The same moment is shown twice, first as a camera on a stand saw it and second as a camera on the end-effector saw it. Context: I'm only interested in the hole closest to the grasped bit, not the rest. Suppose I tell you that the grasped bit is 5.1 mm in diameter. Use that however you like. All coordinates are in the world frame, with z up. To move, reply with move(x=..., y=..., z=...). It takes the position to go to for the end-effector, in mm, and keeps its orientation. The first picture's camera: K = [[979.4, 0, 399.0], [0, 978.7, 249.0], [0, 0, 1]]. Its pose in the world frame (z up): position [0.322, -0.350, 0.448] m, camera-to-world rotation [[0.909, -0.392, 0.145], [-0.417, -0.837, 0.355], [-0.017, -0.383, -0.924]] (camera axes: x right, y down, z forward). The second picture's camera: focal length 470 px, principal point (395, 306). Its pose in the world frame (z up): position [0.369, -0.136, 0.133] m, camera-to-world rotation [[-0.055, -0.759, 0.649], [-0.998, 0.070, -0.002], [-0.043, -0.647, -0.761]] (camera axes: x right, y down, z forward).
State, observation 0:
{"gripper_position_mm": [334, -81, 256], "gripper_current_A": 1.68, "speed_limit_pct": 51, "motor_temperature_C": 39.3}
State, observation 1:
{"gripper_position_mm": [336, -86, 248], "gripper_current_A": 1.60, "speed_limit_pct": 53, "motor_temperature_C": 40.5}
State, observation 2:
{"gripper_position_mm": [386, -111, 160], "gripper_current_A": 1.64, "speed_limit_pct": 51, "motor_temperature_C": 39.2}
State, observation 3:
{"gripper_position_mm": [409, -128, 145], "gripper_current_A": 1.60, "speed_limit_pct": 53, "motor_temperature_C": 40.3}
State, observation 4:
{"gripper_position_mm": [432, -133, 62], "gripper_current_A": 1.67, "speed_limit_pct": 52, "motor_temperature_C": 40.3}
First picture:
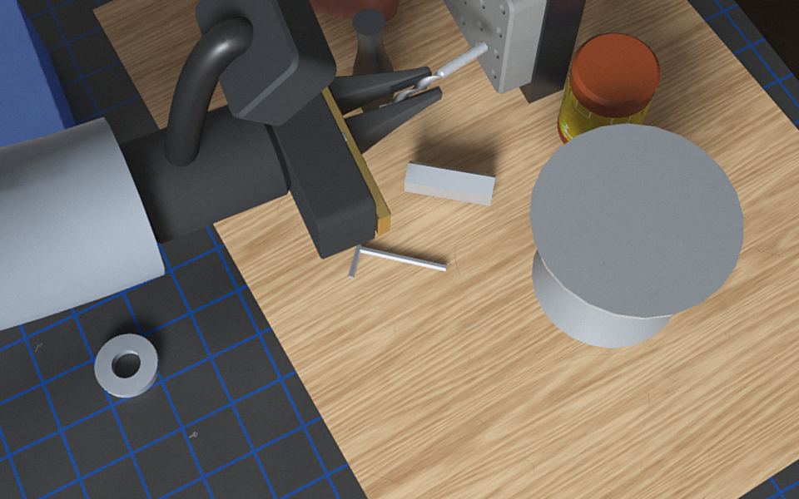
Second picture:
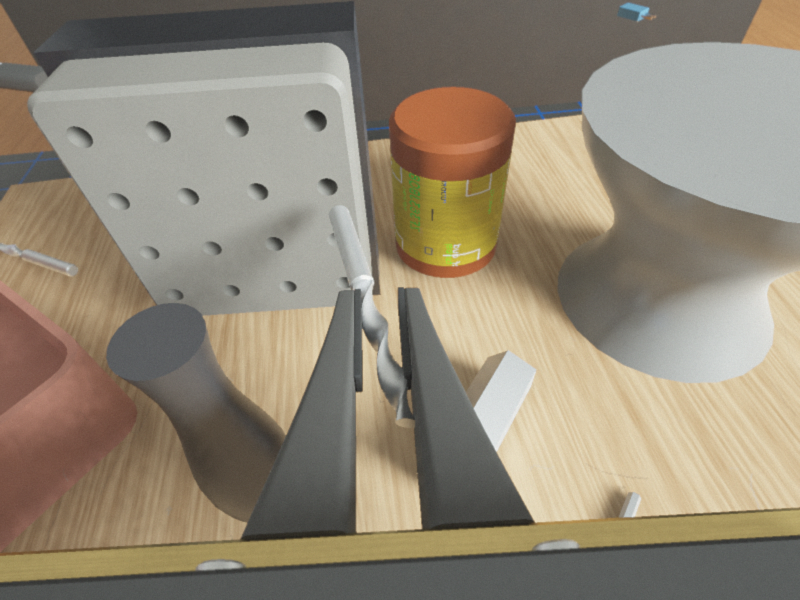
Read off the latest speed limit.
52%
